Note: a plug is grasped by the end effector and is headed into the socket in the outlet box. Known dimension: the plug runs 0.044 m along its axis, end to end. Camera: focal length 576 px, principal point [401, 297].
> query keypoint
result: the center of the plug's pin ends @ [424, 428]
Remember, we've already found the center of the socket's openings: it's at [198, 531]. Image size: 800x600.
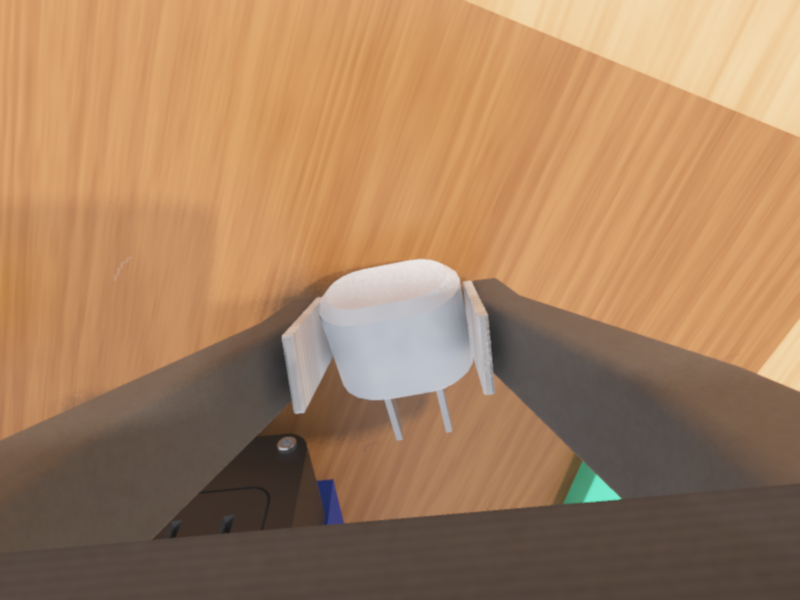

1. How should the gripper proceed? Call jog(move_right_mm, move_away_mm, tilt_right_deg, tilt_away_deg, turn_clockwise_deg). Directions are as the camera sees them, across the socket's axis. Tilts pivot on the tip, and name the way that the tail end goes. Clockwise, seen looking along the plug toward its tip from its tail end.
jog(-58.1, -6.0, 6, 2, -1)
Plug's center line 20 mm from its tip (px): [408, 368]
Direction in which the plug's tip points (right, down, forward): [0.21, 0.83, 0.52]
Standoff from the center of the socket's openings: 0.4 cm
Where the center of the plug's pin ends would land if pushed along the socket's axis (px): [425, 439]
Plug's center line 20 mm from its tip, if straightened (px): [415, 364]
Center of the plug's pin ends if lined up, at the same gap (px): [193, 519]
